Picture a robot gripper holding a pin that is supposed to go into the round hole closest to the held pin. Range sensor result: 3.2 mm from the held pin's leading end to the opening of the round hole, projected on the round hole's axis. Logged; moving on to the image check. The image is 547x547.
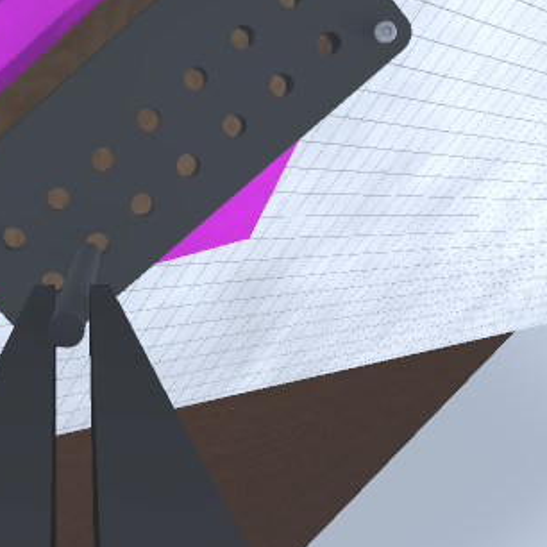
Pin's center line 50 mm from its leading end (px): (75, 299)
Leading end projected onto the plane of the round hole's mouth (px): (88, 251)
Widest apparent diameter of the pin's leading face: 22 px
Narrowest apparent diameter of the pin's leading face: 22 px
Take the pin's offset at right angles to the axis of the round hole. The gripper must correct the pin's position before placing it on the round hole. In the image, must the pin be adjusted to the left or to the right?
To the right
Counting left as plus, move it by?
-1.9 mm
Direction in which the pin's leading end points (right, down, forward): [0.04, -0.17, 0.98]
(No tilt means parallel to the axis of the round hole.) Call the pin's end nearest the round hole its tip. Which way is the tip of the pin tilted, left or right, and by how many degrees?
Right, 4 degrees
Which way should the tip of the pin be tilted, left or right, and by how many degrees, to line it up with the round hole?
Left, 4 degrees
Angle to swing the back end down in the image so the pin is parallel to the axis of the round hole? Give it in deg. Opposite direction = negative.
-1
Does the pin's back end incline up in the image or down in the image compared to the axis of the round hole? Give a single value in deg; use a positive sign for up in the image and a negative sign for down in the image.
-1
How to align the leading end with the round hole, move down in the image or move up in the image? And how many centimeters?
Up, 0.14 cm
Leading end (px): (89, 253)
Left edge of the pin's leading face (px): (77, 253)
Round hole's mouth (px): (97, 244)
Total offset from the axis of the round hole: 0.24 cm
